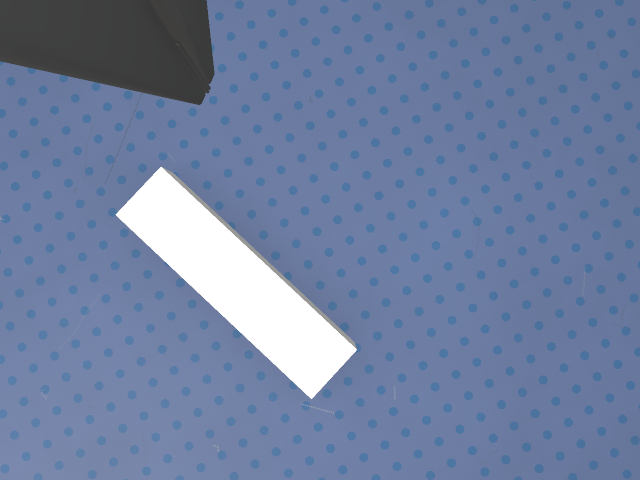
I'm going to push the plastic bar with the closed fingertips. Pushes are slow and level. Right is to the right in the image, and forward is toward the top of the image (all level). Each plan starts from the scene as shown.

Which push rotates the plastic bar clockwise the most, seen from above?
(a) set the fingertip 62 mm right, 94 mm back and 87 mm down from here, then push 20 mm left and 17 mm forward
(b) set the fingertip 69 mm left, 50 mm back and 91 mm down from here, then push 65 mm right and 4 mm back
(b)

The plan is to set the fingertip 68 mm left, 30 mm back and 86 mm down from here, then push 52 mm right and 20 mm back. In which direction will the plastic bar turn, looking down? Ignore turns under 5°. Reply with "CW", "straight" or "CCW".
CW

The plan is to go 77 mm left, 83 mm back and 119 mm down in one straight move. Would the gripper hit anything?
Yes.

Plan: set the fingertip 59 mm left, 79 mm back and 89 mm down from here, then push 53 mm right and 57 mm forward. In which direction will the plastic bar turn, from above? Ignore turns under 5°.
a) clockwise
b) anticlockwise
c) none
a

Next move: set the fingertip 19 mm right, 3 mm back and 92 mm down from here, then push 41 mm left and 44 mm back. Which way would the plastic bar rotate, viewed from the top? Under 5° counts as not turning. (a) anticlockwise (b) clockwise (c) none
a

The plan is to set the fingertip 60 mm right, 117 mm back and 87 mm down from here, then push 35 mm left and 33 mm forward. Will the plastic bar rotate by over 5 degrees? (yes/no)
no
